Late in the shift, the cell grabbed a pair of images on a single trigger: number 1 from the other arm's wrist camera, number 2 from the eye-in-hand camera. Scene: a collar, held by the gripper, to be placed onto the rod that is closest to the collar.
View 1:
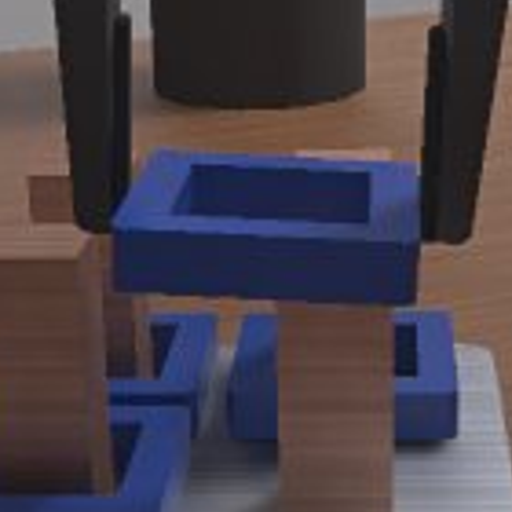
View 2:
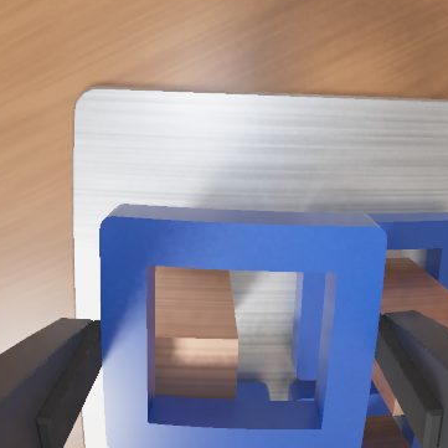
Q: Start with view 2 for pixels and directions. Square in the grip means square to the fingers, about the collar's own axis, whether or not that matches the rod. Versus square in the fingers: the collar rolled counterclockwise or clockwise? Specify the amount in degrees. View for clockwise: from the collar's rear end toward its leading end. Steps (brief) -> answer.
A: Across its leading end, its midline runs from (113, 321) to (362, 331)
Square in the fingers, that would run from (114, 329) to (362, 323)
So it's rolled about 4° clockwise
=> 4° clockwise

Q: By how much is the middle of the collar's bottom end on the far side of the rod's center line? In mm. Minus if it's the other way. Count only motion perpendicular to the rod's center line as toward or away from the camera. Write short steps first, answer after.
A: View 2: leading end at (238, 330), rod at (185, 382)
View 1: leading end at (274, 253), rod at (334, 238)
Let g be the gap along the axis, d the offset away from view 2's camera, and s the offset to the right in view 2
s ≈ 8.8 mm
In view 2 it looks -8.9 mm out along the axis: 0.5 g + 0.86 d - 0.08 s = -8.9
In view 1 it looks -1.9 mm out along the axis: 0.95 g + 0.3 d = -1.9
Solving: g = 1.2 mm, d = -10.2 mm
=> -10.2

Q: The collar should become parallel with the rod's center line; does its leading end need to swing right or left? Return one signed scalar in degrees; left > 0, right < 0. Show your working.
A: Leading end at (238, 330)
10 mm back along its center line: (238, 358)
If it were straight, that would be at (242, 358)
The difference has a component of 3.8 px left
At about 7.03 px/mm, that's 3.8 / 7.03 = 0.5 mm
Its rear end leans asin(0.5 / 10) = 3° that way, so its leading end points right
=> +3

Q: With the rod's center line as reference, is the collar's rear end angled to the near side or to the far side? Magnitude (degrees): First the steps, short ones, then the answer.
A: Leading end at (238, 330)
10 mm back along its center line: (238, 358)
If it were straight, that would be at (242, 358)
The difference has a component of 0.2 px to the near side
At about 6.01 px/mm, that's 0.2 / 6.01 = 0.0 mm
Its rear end leans asin(0.0 / 10) = 0° that way
=> 0°

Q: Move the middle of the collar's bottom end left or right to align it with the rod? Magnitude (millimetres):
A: 8.8 mm left
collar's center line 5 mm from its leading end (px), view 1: (275, 219)
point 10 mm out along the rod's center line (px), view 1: (334, 173)
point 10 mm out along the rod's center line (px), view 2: (184, 413)
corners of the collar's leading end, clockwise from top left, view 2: (113, 202), (373, 212), (349, 431), (117, 423)
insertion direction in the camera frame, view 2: [-0.07, -0.01, 1.00]
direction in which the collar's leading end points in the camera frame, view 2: [-0.02, 0.00, 1.00]
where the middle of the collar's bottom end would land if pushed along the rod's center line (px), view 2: (237, 327)
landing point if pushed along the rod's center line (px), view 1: (274, 261)

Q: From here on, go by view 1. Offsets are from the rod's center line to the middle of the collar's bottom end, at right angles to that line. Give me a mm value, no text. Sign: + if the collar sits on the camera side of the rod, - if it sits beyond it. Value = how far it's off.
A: 10.2

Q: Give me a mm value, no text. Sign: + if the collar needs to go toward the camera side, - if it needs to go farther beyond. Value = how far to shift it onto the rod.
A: -10.2
